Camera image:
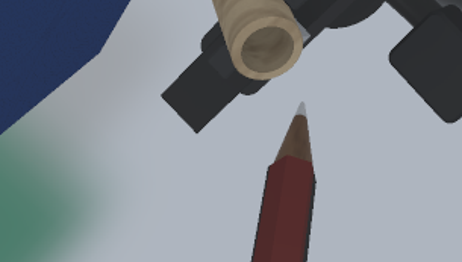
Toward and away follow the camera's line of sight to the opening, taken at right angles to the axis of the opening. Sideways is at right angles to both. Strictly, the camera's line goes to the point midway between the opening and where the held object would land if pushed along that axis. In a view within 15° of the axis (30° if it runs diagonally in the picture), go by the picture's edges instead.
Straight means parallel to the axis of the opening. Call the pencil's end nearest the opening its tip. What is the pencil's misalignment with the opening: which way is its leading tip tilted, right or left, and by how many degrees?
Right, 18 degrees

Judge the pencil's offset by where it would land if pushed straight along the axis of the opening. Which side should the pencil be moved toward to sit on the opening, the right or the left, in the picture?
left

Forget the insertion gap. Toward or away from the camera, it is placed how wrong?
Too far away from the camera

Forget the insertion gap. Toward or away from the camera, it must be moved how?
Toward the camera

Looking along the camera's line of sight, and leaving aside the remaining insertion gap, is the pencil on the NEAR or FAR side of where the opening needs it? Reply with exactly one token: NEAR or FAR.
FAR
